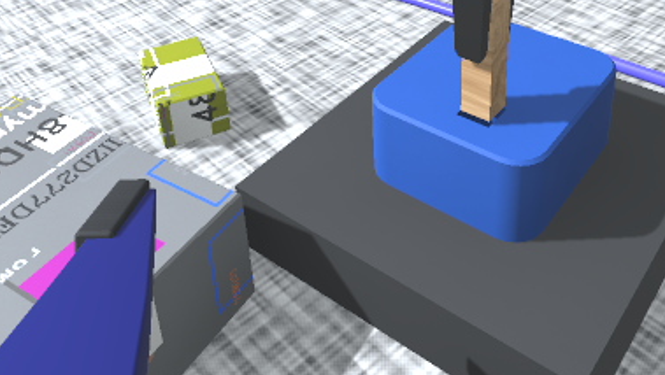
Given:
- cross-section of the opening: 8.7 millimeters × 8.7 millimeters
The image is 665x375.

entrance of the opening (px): (481, 111)
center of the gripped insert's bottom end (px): (483, 107)
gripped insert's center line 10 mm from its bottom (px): (484, 72)
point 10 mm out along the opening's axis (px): (482, 76)
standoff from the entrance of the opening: 1 mm
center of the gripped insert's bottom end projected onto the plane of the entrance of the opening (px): (483, 111)
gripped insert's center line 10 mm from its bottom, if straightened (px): (484, 72)

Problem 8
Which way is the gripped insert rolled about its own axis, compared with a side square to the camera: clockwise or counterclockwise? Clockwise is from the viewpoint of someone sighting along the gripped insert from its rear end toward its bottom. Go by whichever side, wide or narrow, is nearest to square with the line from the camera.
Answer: clockwise

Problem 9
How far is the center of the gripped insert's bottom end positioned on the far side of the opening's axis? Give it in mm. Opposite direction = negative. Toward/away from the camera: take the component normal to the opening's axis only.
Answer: 0

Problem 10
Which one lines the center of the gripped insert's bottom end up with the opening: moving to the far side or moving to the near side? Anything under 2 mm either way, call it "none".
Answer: none
